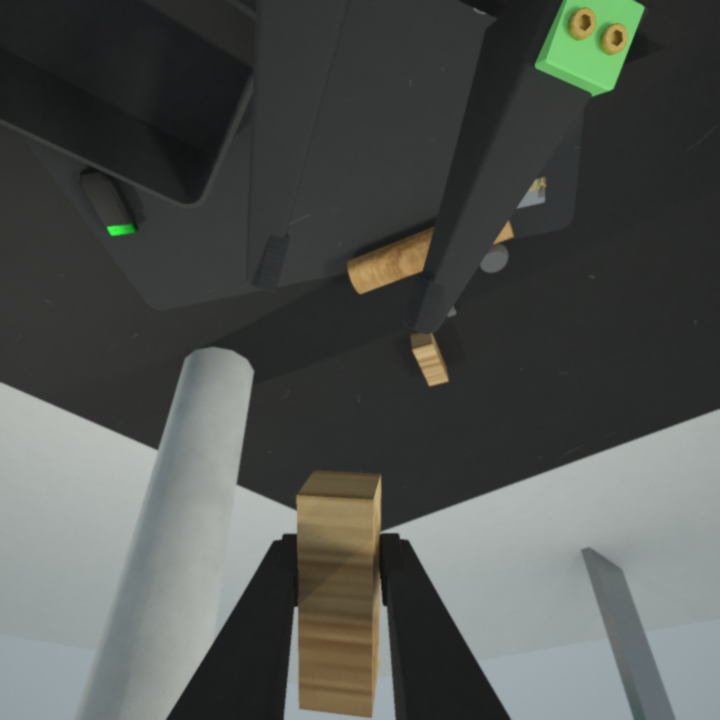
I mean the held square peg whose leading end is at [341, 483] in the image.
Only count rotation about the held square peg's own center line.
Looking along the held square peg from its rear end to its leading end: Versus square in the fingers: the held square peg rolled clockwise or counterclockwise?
counterclockwise
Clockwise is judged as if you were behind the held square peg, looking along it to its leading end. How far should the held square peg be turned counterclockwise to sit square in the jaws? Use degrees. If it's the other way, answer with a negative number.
-9.6
